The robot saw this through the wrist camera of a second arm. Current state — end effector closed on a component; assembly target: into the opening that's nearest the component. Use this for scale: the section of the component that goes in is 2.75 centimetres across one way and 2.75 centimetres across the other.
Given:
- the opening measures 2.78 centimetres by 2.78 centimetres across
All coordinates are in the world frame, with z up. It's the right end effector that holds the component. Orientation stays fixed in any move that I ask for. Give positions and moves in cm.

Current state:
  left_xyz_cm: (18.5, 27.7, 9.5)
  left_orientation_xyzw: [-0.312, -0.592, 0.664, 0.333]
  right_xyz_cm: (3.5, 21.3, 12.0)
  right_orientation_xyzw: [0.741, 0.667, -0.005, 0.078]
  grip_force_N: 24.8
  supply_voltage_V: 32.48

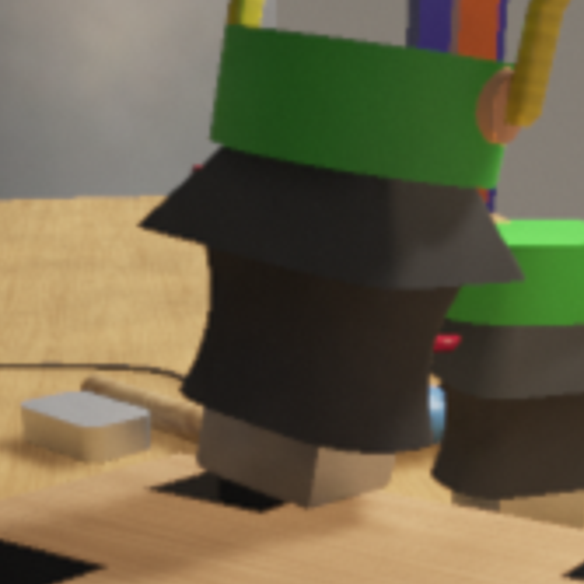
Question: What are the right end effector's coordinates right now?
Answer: (3.5, 21.3, 12.0)
